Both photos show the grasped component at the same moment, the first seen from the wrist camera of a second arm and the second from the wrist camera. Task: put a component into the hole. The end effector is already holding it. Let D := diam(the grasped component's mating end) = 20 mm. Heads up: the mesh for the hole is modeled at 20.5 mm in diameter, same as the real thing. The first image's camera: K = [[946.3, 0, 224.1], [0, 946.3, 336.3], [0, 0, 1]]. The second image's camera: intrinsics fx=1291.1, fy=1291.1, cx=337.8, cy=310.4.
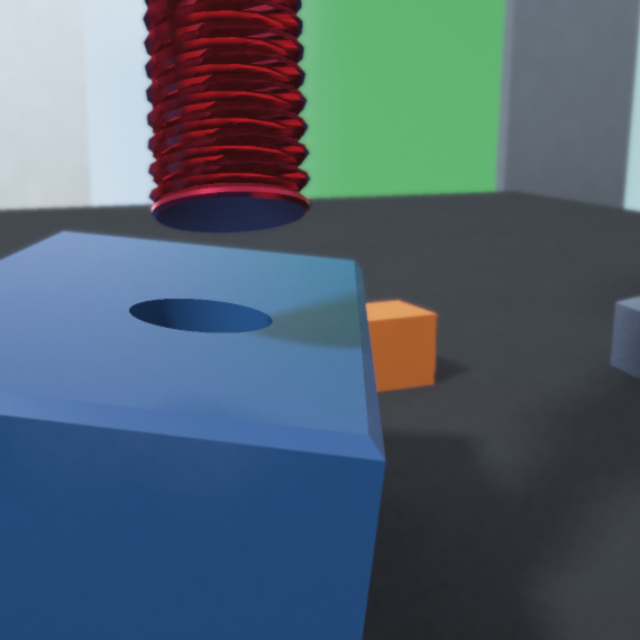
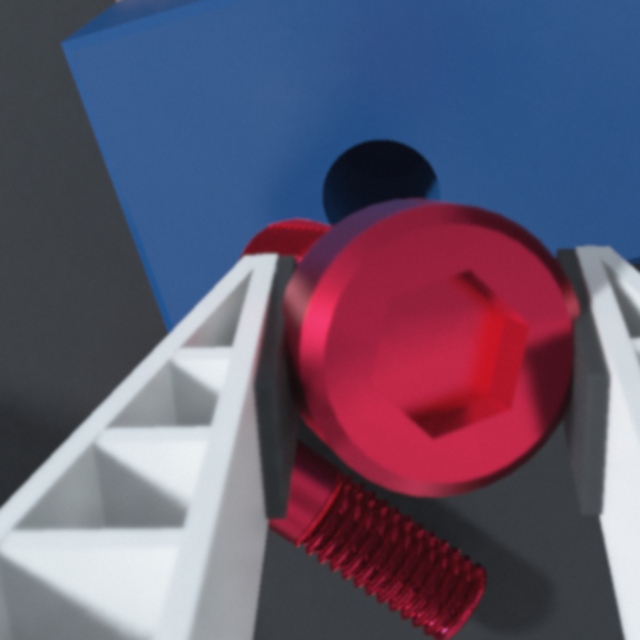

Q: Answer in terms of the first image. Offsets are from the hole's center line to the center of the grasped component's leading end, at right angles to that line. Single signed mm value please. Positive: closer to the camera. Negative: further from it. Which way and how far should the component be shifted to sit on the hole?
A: -16.4

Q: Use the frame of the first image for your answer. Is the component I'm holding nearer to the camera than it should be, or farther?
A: It's nearer than it should be.

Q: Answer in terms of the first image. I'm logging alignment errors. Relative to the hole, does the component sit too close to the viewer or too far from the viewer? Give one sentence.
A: It sits too close to the viewer.

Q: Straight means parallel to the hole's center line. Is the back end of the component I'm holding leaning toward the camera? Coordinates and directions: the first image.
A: No.

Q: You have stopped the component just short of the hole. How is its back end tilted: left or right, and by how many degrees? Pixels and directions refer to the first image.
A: Left, 6.7°

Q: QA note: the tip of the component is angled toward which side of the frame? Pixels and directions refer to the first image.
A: Right

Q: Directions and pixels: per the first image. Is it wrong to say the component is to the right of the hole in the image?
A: No

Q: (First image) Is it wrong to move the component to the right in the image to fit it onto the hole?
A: Yes

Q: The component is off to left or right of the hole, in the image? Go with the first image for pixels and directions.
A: Right
